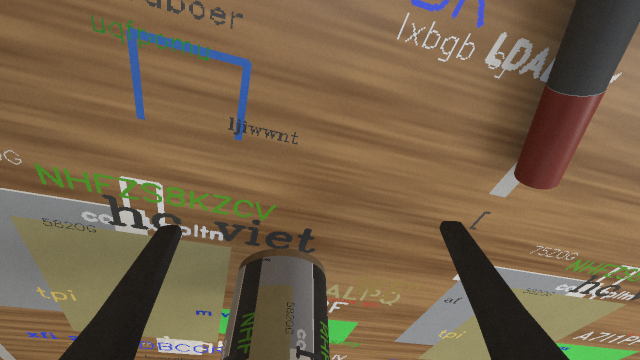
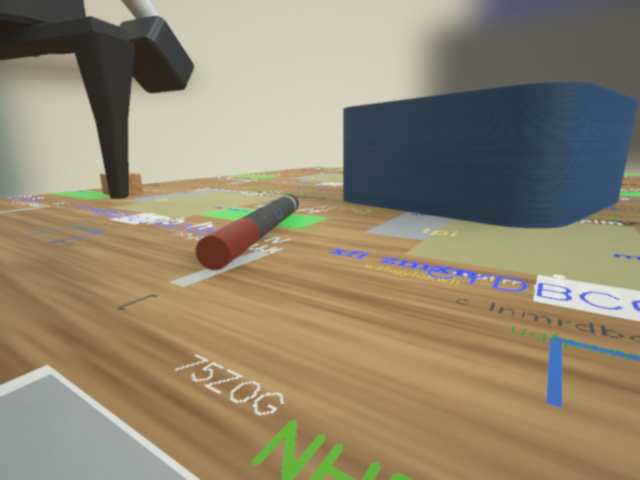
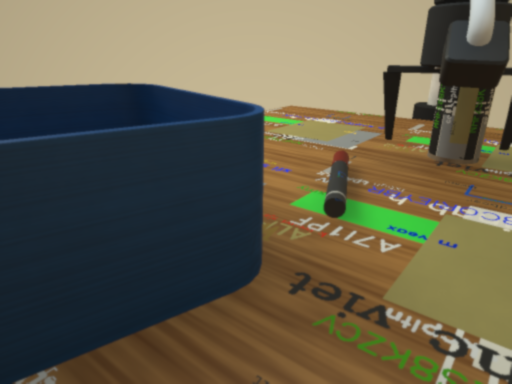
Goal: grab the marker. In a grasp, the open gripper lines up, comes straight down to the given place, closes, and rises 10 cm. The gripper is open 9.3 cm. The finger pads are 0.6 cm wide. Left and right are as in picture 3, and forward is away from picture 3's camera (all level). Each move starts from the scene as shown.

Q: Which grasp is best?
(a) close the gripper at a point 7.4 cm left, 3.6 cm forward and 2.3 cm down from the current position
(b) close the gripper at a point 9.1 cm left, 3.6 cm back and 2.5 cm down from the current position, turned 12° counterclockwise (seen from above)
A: (b)
